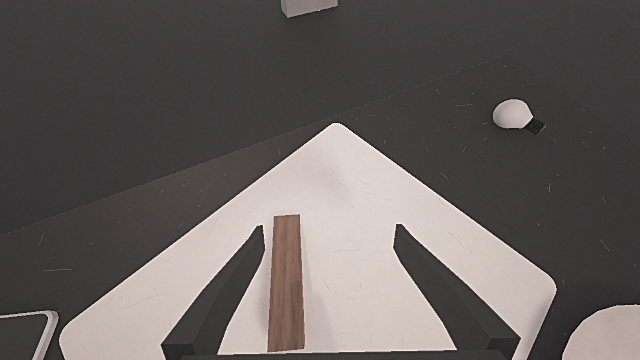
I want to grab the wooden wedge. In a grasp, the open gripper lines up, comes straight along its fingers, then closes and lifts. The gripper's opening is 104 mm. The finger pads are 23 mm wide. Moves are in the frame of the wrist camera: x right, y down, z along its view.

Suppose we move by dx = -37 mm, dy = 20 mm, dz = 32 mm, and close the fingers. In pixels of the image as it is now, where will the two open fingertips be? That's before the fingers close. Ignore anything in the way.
(232, 250) and (343, 249)

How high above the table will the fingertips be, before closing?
15 mm

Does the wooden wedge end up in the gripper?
Yes

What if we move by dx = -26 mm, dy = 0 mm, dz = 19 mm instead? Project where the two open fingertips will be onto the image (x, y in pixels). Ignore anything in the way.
(239, 232) and (358, 231)

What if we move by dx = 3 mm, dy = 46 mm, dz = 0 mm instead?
(268, 295) and (398, 293)
